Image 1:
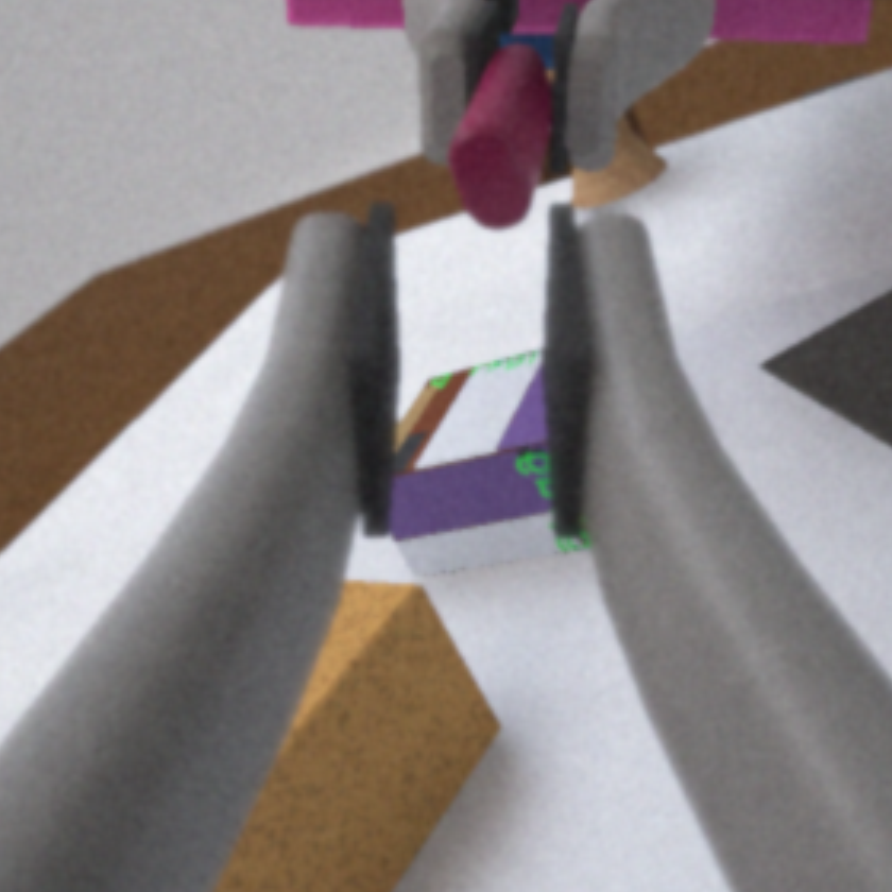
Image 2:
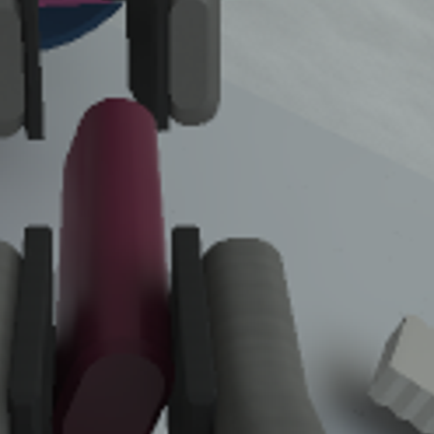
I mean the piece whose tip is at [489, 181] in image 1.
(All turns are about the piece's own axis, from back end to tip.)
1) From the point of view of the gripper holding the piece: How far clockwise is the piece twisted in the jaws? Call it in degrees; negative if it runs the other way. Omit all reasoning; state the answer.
19
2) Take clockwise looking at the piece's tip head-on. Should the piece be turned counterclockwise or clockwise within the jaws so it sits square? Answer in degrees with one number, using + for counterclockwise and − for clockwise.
-19
